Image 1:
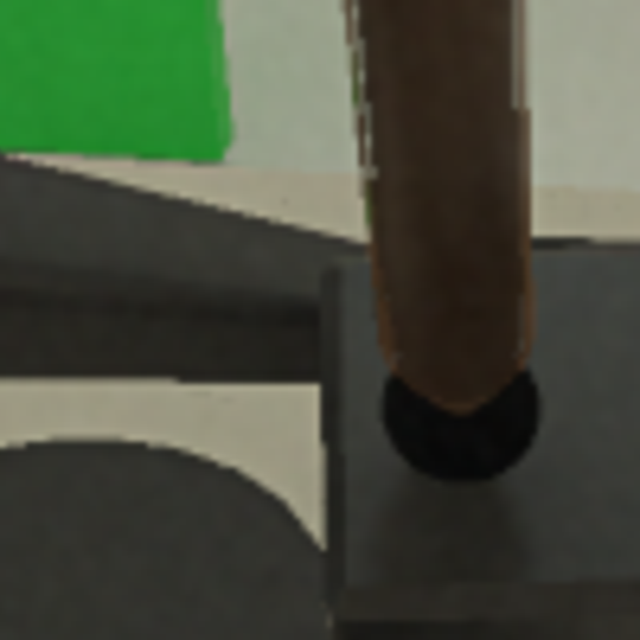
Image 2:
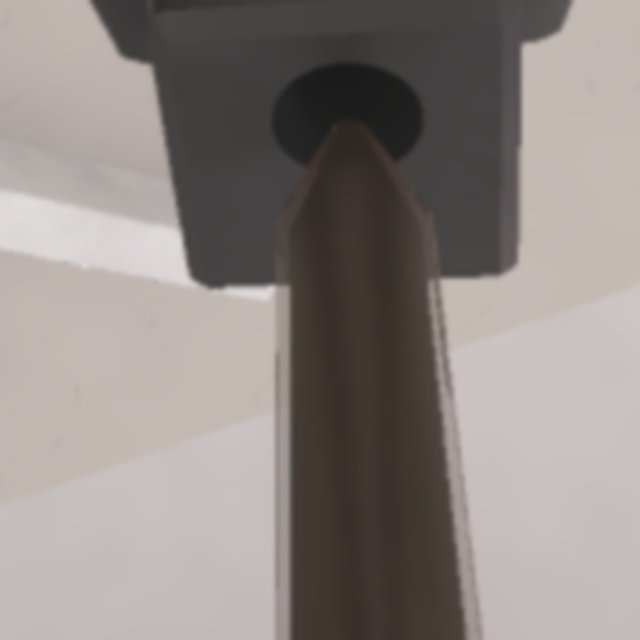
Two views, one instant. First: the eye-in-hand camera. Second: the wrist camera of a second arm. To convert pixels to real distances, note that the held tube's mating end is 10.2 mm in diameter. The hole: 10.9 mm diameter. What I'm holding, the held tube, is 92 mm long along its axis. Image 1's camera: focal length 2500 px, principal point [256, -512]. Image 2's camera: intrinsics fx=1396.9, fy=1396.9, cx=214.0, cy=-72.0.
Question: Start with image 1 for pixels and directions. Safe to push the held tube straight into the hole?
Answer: Yes. It's lined up and straight, so slide it straight in.
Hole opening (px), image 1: [460, 406]
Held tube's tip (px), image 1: [459, 395]
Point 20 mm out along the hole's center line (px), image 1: [451, 253]
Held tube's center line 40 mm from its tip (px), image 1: [438, 56]
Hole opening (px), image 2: [347, 121]
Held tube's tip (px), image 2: [349, 133]
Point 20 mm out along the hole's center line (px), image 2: [359, 350]
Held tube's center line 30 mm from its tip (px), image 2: [371, 524]
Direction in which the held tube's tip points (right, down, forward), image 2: [0.04, -0.56, 0.82]
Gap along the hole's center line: 1 mm
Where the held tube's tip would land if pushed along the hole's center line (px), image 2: [348, 120]
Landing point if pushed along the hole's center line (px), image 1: [460, 404]
